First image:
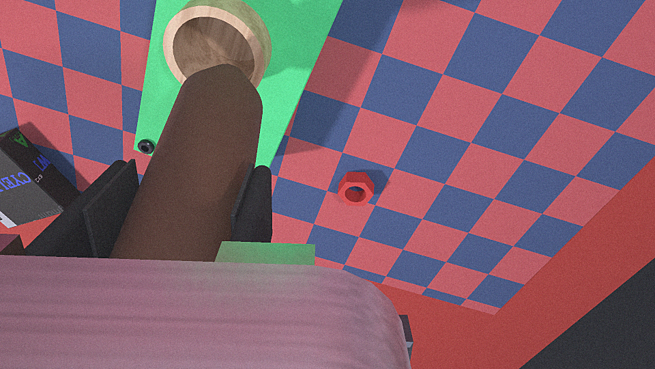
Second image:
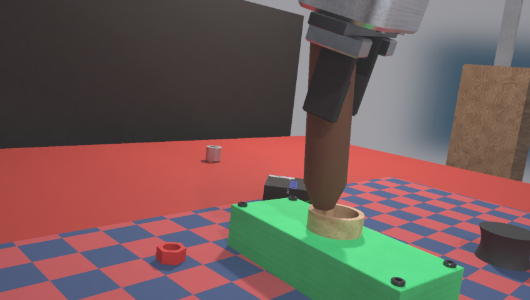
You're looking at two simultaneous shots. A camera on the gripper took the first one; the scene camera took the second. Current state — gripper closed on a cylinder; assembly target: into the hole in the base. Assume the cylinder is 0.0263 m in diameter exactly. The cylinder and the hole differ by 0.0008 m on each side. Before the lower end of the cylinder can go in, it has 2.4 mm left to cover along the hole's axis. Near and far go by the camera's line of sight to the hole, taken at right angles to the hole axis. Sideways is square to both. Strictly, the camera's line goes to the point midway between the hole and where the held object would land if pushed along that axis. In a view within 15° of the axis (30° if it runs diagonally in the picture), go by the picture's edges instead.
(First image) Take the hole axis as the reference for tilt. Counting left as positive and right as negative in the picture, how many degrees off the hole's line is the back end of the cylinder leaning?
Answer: -7°
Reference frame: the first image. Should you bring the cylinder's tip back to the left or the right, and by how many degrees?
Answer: The right, 7°
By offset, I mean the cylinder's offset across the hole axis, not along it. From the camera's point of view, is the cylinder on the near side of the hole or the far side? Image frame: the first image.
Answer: The far side.
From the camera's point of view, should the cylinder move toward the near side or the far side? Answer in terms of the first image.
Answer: Toward the near side.
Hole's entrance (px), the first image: (213, 57)
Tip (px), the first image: (227, 81)
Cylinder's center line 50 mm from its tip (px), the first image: (201, 177)
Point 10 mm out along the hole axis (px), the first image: (204, 71)
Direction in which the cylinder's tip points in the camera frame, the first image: [-0.03, -0.67, 0.75]
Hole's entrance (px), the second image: (336, 211)
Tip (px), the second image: (323, 206)
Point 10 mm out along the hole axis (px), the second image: (338, 195)
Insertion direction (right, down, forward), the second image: [-0.10, 0.98, 0.17]
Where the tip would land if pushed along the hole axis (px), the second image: (322, 209)
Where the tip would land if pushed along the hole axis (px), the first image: (229, 78)
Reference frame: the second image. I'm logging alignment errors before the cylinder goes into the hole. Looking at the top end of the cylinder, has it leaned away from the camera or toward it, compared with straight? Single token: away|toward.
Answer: toward
